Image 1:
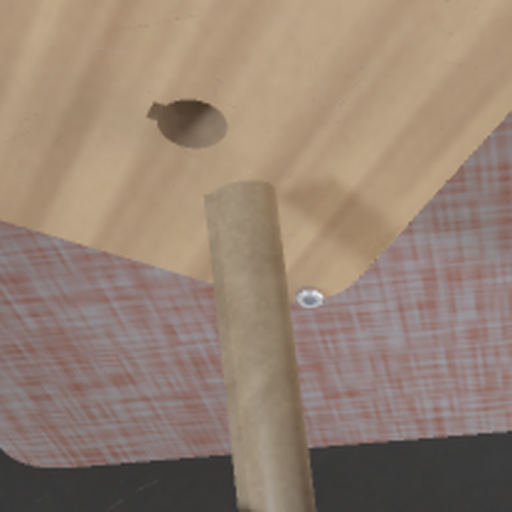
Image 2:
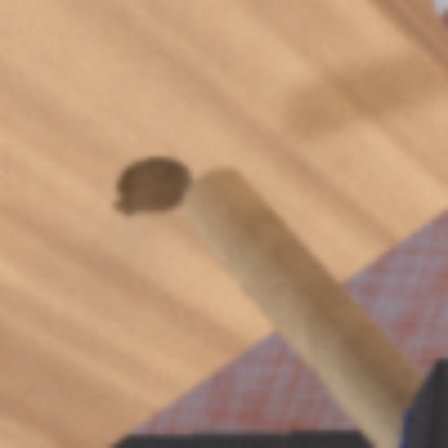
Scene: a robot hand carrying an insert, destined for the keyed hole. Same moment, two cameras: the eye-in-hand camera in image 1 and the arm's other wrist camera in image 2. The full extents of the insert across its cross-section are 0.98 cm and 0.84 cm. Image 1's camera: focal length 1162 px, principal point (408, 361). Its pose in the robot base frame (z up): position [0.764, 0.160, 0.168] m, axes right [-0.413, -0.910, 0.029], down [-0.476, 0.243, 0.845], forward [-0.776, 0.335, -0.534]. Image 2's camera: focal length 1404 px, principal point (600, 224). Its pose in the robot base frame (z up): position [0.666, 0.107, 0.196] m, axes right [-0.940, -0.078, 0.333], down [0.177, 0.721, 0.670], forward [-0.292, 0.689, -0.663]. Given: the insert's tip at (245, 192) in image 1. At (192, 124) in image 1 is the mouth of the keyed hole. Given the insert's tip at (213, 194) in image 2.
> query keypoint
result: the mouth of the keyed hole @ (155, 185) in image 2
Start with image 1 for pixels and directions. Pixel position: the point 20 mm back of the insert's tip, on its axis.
(261, 332)

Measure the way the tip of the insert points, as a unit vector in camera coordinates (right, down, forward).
[-0.14, -0.97, 0.21]

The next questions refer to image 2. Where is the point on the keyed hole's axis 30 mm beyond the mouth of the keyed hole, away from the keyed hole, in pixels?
(187, 355)

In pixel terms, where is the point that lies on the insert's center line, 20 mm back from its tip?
(300, 293)

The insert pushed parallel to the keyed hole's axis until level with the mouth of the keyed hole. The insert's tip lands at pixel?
(203, 148)

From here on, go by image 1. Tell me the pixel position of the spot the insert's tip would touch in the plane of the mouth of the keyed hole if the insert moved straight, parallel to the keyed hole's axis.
(248, 143)

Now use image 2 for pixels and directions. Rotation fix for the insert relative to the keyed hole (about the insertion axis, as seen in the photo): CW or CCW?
CW

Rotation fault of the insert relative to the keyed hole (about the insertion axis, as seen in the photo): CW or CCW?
CCW

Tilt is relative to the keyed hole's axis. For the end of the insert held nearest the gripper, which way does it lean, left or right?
right

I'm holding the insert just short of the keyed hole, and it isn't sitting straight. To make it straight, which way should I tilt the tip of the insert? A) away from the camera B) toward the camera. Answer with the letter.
A

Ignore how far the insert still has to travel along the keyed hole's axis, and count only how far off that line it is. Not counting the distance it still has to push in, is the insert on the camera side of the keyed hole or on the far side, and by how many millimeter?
On the camera side, 5 mm.

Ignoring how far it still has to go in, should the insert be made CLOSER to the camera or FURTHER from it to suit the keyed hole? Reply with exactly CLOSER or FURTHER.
FURTHER
